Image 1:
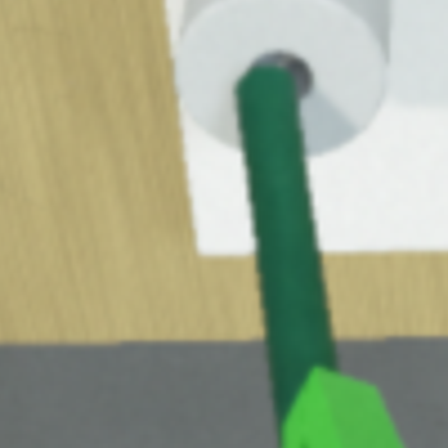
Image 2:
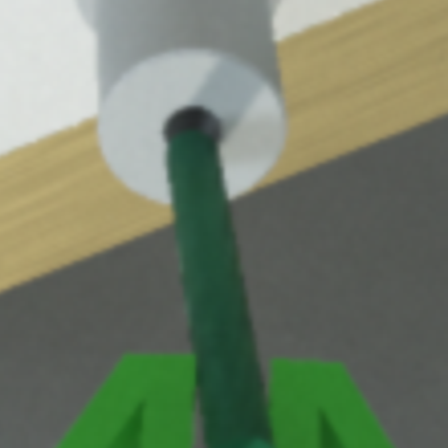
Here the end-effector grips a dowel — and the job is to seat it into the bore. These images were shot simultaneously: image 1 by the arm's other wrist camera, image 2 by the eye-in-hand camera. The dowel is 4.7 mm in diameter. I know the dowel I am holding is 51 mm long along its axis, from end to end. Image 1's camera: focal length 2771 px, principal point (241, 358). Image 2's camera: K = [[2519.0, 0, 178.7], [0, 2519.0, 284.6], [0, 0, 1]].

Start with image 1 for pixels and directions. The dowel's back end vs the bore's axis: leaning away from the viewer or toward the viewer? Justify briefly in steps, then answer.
If it were straight, the dowel would be seen about 37° from end-on
It's seen about 41° from end-on
Its back end leans 41 - 37 = 4° away from the viewer, so its leading end points toward the viewer
=> Away
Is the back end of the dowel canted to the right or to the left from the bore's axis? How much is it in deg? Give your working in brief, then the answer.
Leading end at (265, 89)
20 mm back along its center line: (291, 276)
If it were straight, that would be at (244, 260)
The difference has a component of 48.1 px to the right
At about 14.35 px/mm, that's 48.1 / 14.35 = 3.4 mm
Its back end leans asin(3.4 / 20) = 10° that way, so its leading end points to the left
=> Right, 10°
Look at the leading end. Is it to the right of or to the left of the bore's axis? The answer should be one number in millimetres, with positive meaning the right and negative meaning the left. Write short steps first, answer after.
Leading end at (265, 89), bore at (280, 79)
Gap along the axis ≈ 2.0 mm
Pushed straight in, it lands at (267, 73)
Its miss has a component of 13.8 px to the left
Scale that way ≈ 13.26 px/mm
Offset = 13.8 / 13.26 = 1.0 mm
=> -1.0
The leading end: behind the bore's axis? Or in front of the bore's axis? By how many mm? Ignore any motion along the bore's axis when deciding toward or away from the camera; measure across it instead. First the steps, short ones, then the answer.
Image 1: leading end at (265, 89), bore at (280, 79)
Image 2: leading end at (192, 155), bore at (193, 131)
Let g be the gap along the axis, d the offset away from image 1's camera, and s the offset to the right in image 1
s ≈ -1.0 mm
In image 1 it looks 0.8 mm out along the axis: 0.59 g + 0.8 d = 0.8
In image 2 it looks -0.3 mm across the axis (right is positive): 0.98 d - 0.17 s = -0.3
Solving: g = 2.0 mm, d = -0.5 mm
=> In front, 0.5 mm
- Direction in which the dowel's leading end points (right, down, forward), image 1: [-0.09, -0.72, 0.69]
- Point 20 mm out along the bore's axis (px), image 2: (206, 272)
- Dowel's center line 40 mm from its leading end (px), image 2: (230, 387)
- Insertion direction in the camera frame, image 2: [-0.05, -0.61, 0.79]
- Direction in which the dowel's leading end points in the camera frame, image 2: [-0.06, -0.46, 0.89]
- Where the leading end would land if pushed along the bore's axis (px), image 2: (191, 142)
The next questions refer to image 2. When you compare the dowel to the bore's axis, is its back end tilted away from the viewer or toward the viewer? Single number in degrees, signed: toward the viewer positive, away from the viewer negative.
10
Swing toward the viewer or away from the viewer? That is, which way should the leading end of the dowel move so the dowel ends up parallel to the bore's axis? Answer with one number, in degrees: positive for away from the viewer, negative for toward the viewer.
-10
